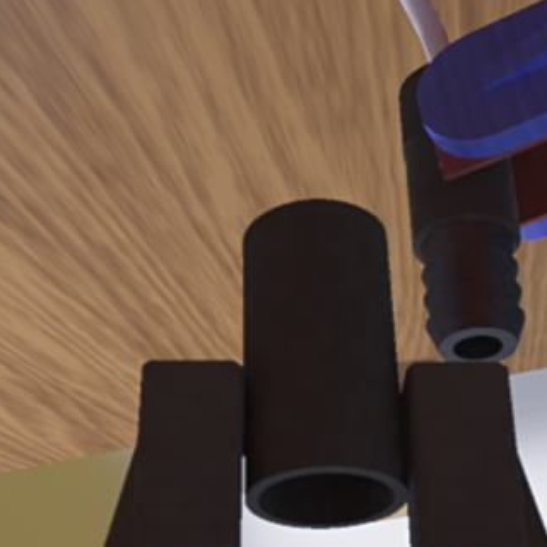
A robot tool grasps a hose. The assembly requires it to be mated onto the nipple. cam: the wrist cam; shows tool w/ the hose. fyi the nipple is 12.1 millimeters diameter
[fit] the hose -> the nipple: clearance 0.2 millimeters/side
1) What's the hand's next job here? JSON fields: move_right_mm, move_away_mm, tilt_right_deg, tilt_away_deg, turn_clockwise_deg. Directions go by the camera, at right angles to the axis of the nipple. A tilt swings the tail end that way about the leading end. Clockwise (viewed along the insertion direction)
{"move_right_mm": 17.0, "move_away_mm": 25.6, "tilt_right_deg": -1, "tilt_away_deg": 0, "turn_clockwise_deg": 0}
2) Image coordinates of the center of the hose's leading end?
x=314, y=240
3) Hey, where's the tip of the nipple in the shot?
x=477, y=347
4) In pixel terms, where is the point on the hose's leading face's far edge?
x=321, y=278
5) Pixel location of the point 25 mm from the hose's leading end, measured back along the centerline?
x=324, y=464
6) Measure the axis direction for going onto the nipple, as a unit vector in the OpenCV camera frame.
[0.00, -0.86, 0.51]
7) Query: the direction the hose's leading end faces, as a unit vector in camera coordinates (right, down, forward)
[-0.01, -0.86, 0.51]
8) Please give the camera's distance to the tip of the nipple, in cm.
14.4 cm
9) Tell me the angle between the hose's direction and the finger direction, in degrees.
1 degree
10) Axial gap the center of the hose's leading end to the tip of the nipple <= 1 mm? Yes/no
Yes
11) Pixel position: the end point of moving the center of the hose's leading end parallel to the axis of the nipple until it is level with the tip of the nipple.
x=314, y=238
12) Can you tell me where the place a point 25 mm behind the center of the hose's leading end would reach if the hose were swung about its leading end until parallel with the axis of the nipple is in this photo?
x=321, y=464
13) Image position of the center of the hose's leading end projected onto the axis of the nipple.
x=478, y=349
